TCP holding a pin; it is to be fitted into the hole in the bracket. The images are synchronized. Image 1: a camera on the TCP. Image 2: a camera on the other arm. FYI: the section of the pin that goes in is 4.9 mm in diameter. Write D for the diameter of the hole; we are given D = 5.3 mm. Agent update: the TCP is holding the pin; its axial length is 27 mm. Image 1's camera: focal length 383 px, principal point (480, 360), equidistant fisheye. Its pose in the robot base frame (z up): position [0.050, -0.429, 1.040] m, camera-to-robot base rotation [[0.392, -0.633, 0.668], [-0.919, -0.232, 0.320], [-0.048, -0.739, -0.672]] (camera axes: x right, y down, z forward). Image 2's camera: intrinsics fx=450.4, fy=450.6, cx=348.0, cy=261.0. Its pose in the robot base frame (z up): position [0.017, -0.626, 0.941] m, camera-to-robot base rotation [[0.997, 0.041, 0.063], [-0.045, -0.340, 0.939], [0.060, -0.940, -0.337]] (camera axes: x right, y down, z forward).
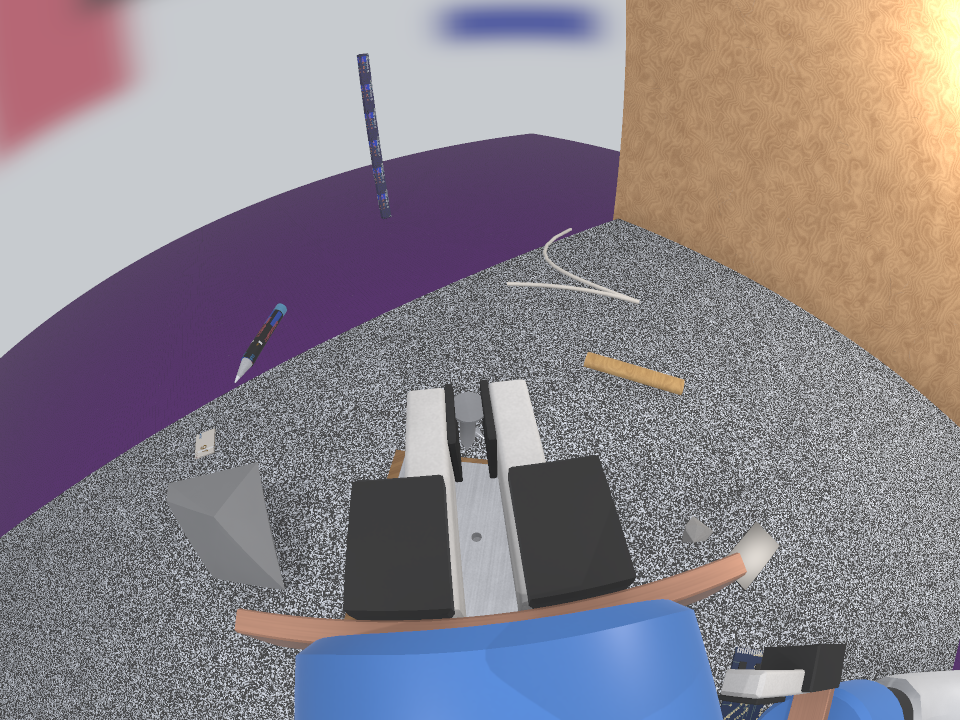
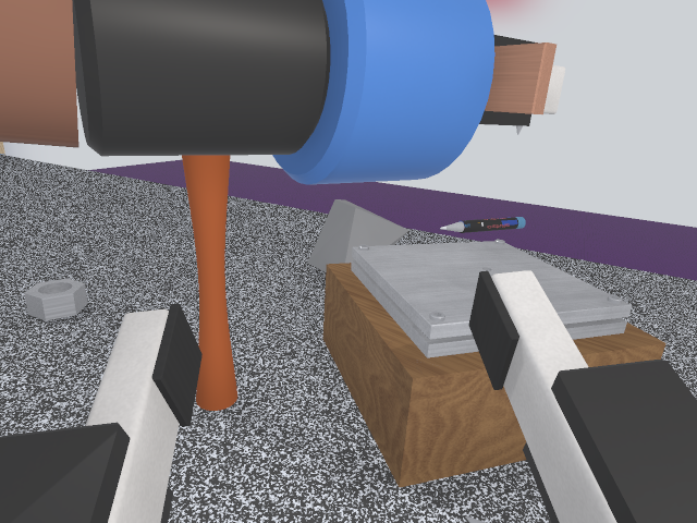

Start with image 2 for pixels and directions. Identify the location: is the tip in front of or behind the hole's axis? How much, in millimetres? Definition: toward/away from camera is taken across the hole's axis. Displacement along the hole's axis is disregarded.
Behind, 2.5 mm
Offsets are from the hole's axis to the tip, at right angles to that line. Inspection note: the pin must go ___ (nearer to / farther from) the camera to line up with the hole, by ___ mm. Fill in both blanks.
Nearer to, 2.5 mm
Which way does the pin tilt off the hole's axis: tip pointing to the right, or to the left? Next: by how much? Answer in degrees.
Unclear from this view: somewhere between 15° left and 17° right. I'd look again from closer, or from another side.
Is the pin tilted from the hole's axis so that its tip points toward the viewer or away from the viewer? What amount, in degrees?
Can't tell exactly from this view: probably between 9° toward and 23° away. I'd look again from closer, or from another side.
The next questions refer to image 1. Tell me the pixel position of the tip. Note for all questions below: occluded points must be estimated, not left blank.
(467, 449)
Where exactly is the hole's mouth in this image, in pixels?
(476, 537)
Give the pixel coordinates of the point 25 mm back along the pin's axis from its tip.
(468, 409)
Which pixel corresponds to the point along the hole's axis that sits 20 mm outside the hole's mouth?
(474, 521)
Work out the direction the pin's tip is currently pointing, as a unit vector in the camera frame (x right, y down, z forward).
[-0.04, 0.66, 0.75]
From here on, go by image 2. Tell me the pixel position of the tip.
(517, 134)
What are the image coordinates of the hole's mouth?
(487, 269)
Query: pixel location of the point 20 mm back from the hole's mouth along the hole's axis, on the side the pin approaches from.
(492, 235)
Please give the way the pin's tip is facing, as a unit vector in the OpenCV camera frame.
[0.00, 0.89, 0.46]
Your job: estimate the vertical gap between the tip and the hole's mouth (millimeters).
74.1 mm
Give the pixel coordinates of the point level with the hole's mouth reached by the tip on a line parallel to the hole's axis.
(493, 268)
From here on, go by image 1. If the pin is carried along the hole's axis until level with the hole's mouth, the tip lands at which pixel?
(478, 529)
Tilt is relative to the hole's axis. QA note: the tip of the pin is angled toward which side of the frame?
Left
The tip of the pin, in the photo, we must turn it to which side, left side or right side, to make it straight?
right
